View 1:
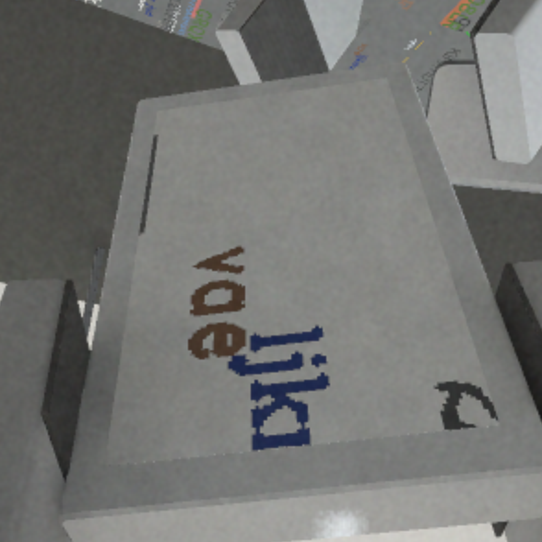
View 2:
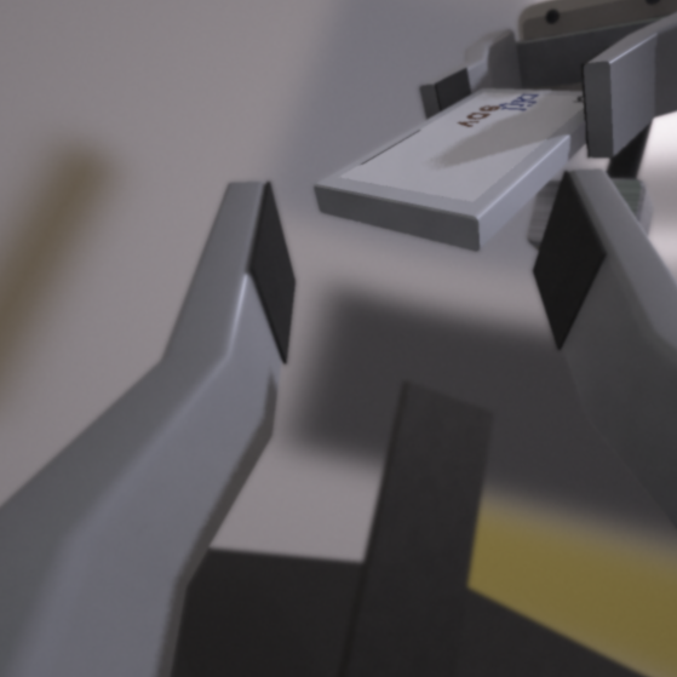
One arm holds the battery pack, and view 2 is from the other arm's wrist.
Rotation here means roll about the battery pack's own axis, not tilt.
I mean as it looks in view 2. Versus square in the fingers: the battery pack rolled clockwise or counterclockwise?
clockwise
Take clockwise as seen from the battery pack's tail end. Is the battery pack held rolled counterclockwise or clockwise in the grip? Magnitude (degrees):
8° counterclockwise
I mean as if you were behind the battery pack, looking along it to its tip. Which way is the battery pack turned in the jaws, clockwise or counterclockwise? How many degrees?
8° counterclockwise
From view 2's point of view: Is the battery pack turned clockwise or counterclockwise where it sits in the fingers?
clockwise
